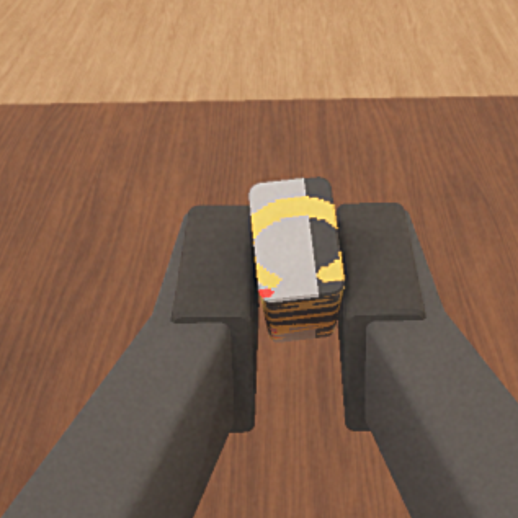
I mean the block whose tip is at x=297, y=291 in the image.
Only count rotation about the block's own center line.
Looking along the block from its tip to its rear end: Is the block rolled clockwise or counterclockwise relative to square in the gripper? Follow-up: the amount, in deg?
clockwise, 6°

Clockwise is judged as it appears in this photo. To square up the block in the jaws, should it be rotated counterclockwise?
no

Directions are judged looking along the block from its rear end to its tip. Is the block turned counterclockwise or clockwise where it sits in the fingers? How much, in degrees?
counterclockwise, 6°
